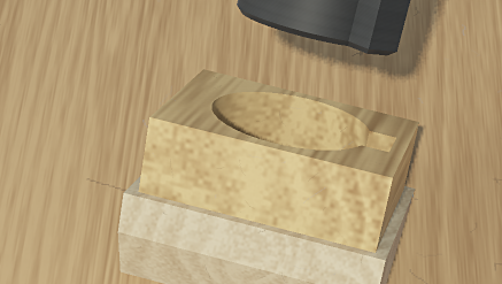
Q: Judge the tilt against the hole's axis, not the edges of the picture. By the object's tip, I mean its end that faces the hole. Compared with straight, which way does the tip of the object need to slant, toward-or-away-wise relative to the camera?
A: Away from the camera
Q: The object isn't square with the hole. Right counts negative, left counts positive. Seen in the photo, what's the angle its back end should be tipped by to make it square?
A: 3°
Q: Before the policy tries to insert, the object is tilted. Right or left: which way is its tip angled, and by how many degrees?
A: Left, 3 degrees
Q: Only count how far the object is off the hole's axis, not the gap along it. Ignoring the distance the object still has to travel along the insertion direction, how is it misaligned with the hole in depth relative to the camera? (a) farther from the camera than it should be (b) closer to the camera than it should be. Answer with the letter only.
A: a
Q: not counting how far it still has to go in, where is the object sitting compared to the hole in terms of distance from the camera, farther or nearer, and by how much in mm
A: farther, 2.0 mm
